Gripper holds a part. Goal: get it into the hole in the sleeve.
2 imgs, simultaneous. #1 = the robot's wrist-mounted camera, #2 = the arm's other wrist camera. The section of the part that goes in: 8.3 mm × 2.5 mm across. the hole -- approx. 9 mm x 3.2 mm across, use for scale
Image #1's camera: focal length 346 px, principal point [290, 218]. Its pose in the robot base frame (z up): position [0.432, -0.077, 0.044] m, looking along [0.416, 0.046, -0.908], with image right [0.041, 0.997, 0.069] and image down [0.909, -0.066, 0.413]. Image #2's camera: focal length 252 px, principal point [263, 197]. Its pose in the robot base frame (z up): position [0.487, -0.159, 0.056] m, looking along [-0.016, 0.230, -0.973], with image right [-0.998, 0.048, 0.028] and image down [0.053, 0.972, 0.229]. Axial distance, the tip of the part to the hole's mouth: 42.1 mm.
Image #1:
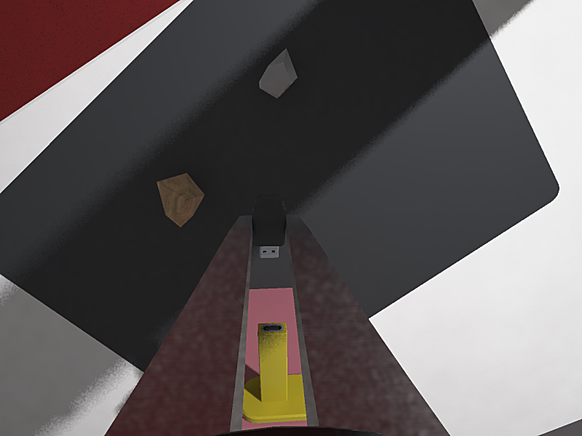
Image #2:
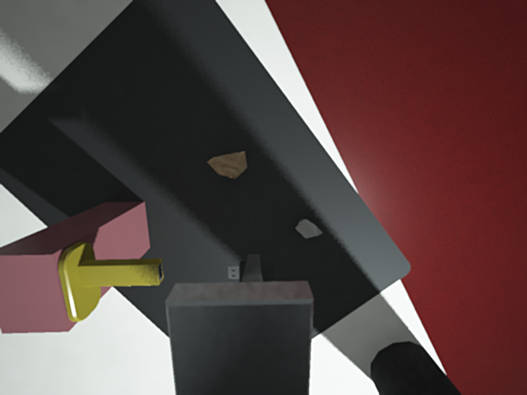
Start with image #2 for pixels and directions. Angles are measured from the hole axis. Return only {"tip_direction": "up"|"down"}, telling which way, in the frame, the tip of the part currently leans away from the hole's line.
{"tip_direction": "up"}

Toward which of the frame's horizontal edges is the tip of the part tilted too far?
Toward the top edge

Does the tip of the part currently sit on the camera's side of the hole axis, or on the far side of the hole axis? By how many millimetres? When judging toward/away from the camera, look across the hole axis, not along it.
camera's side, 3 mm

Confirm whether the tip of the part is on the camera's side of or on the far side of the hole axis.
camera's side

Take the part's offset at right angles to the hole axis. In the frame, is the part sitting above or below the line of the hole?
Below

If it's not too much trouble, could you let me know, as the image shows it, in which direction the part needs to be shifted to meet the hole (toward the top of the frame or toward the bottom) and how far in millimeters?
Toward the top of the frame, 1 mm

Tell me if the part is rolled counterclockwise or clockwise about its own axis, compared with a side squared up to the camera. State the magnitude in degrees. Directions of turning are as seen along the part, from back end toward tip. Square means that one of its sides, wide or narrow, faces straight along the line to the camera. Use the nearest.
Hard to tell from this view: somewhere between 8 degrees counterclockwise and 41 degrees counterclockwise. I'd look again from closer, or from another side.

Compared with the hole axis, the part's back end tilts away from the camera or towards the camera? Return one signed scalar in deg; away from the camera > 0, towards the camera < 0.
-2

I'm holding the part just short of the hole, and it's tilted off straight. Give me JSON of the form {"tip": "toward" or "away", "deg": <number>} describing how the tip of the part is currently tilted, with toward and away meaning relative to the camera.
{"tip": "away", "deg": 2}
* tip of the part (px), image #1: [268, 256]
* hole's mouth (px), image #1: [272, 328]
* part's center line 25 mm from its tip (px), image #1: [269, 203]
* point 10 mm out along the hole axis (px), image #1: [271, 311]
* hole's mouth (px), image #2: [160, 271]
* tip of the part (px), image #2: [228, 271]
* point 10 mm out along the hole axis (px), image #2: [176, 271]
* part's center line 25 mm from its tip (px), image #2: [269, 273]
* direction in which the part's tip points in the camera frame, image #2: [-1.00, -0.03, 0.02]
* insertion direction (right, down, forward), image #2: [-1.00, 0.01, -0.03]
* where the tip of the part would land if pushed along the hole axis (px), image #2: [158, 273]
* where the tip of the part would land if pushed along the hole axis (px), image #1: [271, 332]

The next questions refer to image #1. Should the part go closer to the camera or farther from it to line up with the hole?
Farther

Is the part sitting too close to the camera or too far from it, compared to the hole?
Too close
